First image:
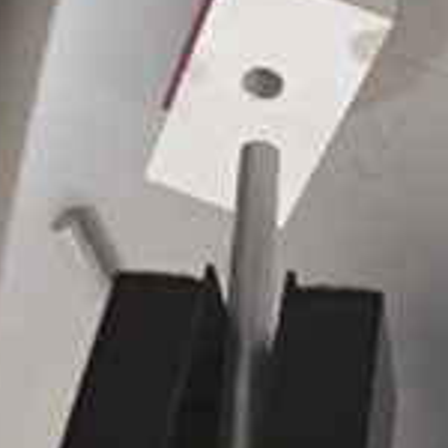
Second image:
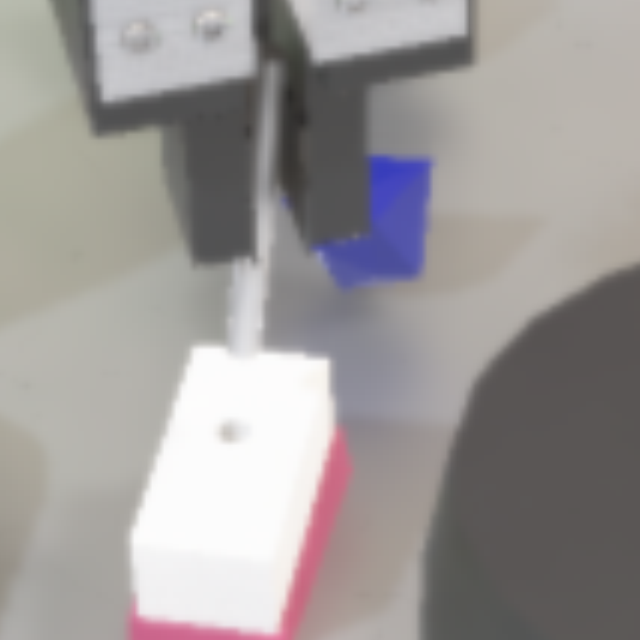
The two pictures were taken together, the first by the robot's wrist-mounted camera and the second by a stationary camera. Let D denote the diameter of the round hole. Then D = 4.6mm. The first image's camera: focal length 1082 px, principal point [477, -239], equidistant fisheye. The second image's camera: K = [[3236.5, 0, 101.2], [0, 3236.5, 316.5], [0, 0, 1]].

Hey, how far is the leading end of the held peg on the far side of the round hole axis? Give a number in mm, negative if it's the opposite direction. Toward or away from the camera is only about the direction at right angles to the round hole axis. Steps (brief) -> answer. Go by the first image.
The first image: tip at [259, 155], round hole at [262, 85]
The second image: tip at [242, 349], round hole at [233, 429]
Let g be the gap along the axis, d the offset away from the first image's camera, and s the offset to the right in the first image
s ≈ 1.6 mm
In the first image it looks 6.8 mm out along the axis: 0.68 g + 0.73 d - 0.01 s = 6.8
In the second image it looks 9.7 mm out along the axis: 0.72 g - 0.68 d - 0.1 s = 9.7
Solving: g = 12.0 mm, d = -1.8 mm
Answer: -1.8
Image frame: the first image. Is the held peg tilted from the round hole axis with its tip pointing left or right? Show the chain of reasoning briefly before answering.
Tip at [259, 155]
30 mm back along its center line: [244, 411]
If it were straight, that would be at [195, 409]
The difference has a component of 47.7 px right
At about 12.86 px/mm, that's 47.7 / 12.86 = 3.7 mm
Its tail end leans asin(3.7 / 30) = 7° that way, so its tip points left
Answer: Left
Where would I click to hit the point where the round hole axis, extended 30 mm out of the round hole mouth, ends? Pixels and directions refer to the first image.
[202, 303]
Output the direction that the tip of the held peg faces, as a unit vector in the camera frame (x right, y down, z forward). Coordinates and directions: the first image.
[-0.11, -0.40, 0.91]
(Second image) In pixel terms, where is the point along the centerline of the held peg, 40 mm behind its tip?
[268, 87]
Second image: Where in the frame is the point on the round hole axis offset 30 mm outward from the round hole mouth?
[219, 248]
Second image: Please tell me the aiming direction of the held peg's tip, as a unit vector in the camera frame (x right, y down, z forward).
[-0.05, 0.77, 0.64]
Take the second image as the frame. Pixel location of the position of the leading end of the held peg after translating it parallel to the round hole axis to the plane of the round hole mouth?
[247, 419]
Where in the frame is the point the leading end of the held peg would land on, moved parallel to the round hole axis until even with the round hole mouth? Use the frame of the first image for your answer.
[280, 77]
